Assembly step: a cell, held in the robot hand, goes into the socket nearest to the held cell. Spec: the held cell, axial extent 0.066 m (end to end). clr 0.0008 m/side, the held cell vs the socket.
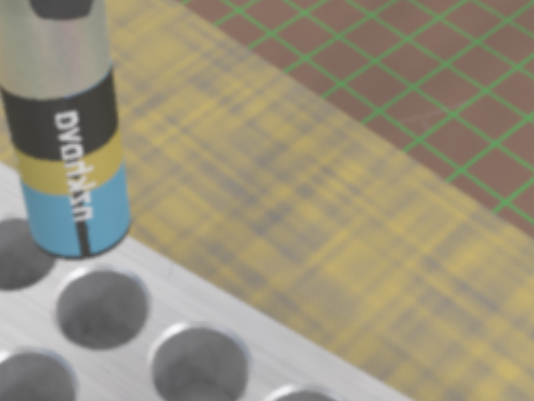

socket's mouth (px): (101, 306)
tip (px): (81, 226)
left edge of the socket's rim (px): (55, 312)
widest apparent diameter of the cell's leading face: 100 px
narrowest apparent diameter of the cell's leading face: 67 px
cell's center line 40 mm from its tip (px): (48, 35)
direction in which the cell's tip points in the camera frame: [0.09, 0.71, 0.69]
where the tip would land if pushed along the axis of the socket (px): (92, 314)

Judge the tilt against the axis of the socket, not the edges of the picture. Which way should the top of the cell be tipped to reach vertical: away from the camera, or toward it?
toward

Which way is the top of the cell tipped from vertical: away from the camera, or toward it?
away

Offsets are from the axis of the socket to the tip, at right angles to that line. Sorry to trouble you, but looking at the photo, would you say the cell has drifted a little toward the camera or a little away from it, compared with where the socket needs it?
toward

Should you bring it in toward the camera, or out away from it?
Out away from it

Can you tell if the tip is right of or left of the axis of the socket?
left

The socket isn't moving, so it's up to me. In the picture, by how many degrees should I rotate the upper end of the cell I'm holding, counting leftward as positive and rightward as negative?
-2°

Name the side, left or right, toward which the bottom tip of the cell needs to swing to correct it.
left
